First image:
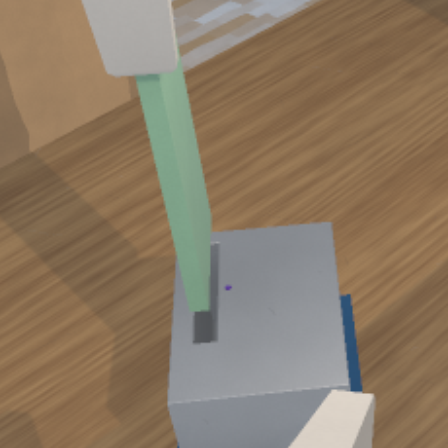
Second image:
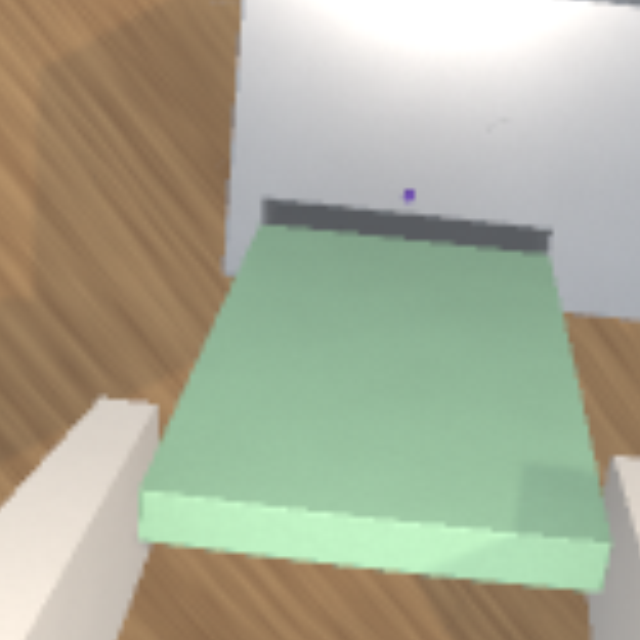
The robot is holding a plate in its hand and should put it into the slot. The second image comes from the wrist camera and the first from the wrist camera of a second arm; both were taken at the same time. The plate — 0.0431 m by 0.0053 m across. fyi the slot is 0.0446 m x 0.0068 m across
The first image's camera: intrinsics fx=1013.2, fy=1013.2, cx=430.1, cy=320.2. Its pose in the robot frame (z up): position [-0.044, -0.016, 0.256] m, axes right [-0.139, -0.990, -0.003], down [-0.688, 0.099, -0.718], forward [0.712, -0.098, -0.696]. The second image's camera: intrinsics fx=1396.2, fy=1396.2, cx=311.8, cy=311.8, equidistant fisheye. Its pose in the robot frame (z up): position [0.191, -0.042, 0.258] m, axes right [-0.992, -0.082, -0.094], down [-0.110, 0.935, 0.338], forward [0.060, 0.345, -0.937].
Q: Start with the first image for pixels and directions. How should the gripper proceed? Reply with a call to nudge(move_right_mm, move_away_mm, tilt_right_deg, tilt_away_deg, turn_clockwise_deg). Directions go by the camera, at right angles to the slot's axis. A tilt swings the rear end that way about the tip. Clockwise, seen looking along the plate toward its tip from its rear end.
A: nudge(-0.3, 0.1, 0, 0, 0)
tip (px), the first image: (201, 261)
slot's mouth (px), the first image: (206, 290)
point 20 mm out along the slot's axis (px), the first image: (195, 239)
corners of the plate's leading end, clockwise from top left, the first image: (194, 217), (211, 216), (209, 310), (190, 312)
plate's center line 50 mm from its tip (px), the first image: (170, 116)
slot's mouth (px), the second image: (405, 236)
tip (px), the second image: (402, 255)
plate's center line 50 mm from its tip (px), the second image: (389, 386)
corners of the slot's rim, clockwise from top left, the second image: (264, 200), (549, 231), (543, 272), (261, 241)
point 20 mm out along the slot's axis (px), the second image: (400, 276)
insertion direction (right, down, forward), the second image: [0.09, -0.34, 0.94]
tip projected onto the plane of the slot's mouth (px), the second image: (405, 234)
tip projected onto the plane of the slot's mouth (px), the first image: (207, 290)
